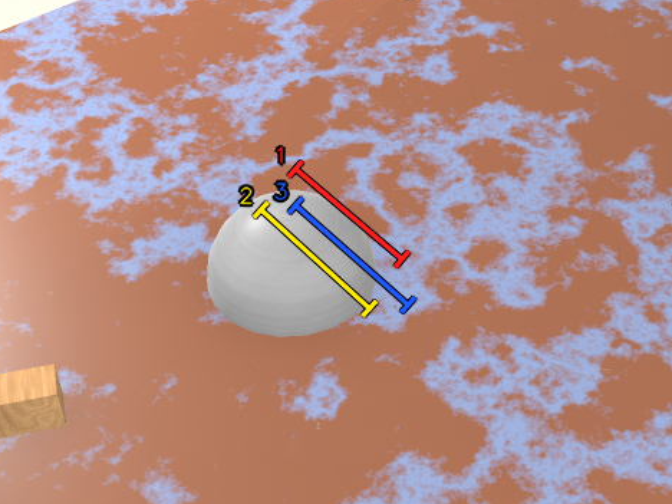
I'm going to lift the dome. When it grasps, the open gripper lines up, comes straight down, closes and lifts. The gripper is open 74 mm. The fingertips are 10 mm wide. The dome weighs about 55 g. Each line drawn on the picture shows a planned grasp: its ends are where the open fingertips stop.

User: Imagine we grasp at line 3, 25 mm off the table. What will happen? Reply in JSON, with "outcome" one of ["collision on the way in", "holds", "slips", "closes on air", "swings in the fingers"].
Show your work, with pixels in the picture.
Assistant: Open fingertips: [295, 205] and [408, 304]
Way in: a finger hits the dome at [284, 195].
Answer: {"outcome": "collision on the way in"}
